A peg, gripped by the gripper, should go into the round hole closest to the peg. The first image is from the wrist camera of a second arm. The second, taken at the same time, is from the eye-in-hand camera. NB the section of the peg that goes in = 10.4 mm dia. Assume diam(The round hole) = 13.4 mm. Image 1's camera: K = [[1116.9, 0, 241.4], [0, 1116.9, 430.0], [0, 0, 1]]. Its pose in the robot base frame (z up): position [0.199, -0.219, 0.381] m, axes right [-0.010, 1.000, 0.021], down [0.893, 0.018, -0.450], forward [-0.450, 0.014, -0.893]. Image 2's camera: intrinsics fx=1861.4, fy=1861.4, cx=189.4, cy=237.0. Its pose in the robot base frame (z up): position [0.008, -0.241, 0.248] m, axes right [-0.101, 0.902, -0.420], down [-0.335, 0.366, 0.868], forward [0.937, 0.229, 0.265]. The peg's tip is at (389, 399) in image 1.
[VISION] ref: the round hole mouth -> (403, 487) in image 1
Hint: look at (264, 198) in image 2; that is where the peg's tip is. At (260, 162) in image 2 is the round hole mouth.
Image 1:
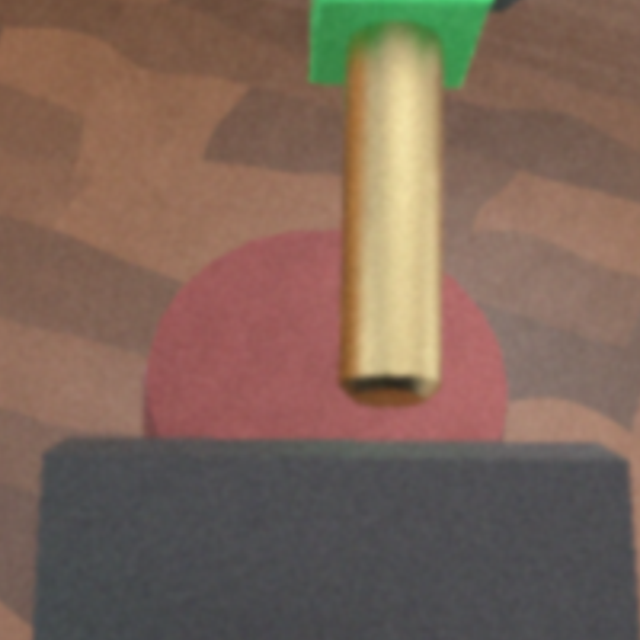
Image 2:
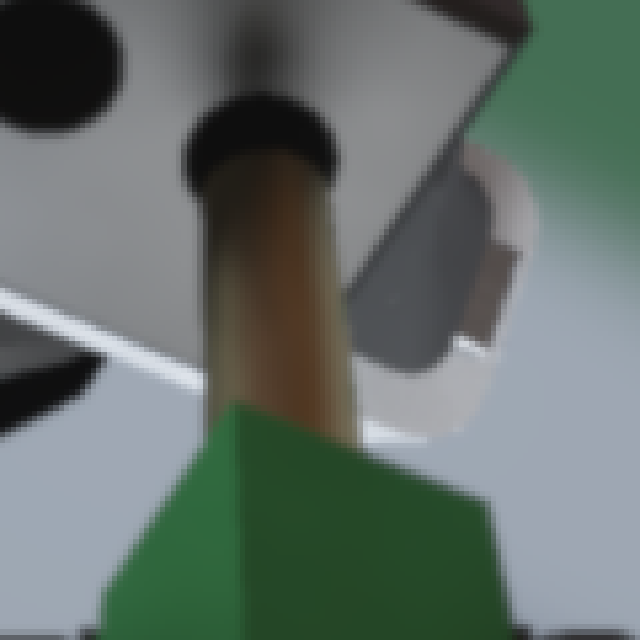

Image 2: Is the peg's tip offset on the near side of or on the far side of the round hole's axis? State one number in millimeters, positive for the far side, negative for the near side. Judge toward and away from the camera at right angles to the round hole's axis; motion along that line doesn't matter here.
-2.1
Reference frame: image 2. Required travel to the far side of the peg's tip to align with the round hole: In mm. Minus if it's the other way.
2.1
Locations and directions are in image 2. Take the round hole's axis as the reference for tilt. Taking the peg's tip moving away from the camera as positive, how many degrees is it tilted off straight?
-2.2°
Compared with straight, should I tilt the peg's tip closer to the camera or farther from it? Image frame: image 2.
Farther from the camera.
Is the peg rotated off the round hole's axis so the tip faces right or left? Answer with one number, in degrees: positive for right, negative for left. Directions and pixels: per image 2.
-0.4
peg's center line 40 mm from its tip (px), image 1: (394, 38)
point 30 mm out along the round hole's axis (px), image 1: (397, 201)
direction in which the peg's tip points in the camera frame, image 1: [-0.04, 0.98, -0.20]
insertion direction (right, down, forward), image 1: [-0.01, 0.97, -0.23]
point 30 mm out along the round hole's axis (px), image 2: (274, 375)
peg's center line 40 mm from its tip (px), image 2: (292, 554)
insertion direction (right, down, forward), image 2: [0.00, -0.53, 0.85]
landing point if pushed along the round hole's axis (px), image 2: (260, 141)
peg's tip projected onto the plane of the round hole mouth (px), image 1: (390, 490)
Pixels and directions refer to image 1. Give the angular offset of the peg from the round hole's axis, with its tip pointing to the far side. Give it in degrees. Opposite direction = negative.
1.5
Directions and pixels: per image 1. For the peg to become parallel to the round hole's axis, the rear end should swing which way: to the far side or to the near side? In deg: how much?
far side, 1.5°
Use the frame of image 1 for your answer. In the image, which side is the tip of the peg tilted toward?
Left
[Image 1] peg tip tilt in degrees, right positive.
-1.6
